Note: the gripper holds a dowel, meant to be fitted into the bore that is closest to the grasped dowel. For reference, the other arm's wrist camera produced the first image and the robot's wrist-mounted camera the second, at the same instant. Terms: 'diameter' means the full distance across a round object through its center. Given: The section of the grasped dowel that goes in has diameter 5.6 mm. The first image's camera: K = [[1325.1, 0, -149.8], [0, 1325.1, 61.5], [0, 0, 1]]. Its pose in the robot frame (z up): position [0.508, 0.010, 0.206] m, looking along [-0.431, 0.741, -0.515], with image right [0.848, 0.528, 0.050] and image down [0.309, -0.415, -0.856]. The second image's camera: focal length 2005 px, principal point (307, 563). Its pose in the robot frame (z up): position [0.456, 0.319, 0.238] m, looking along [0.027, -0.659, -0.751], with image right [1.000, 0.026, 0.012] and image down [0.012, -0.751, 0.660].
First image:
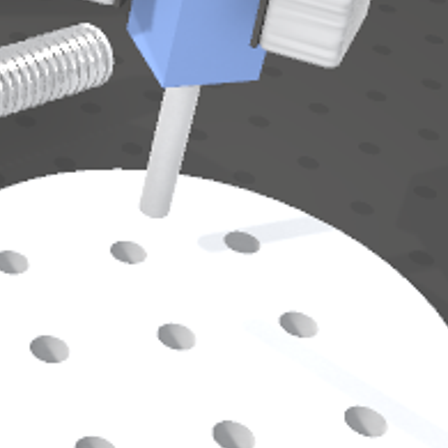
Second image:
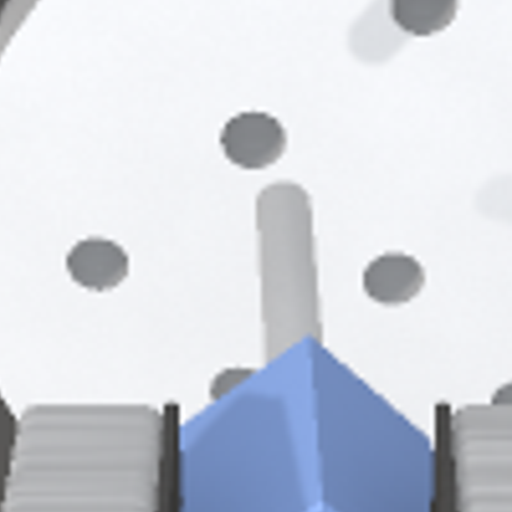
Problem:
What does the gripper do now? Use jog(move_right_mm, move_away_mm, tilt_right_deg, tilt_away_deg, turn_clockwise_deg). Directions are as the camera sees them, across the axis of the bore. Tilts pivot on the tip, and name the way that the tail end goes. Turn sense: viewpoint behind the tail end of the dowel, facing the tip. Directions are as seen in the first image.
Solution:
jog(-2.9, 1.2, -1, 5, 0)
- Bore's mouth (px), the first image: (128, 252)
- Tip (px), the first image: (154, 208)
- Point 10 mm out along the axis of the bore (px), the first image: (136, 210)
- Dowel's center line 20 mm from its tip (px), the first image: (174, 124)
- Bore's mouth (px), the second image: (253, 140)
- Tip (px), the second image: (283, 204)
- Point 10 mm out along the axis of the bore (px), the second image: (252, 189)
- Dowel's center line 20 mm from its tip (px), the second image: (292, 328)
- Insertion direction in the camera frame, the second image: [-0.01, -0.66, 0.75]
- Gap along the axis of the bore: 12 mm
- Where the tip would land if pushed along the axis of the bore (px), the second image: (282, 144)
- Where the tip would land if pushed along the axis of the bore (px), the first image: (143, 259)

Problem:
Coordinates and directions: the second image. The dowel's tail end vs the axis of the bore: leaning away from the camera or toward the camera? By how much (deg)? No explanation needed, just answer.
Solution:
5° away

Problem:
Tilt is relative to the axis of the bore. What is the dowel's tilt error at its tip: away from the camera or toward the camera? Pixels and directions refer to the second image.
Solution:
The tip is off by 5° toward the camera.

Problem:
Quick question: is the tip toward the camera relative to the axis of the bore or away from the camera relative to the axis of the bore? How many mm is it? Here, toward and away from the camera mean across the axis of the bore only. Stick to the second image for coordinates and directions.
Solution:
0 mm

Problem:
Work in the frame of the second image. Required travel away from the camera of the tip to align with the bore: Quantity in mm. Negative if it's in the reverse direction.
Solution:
0
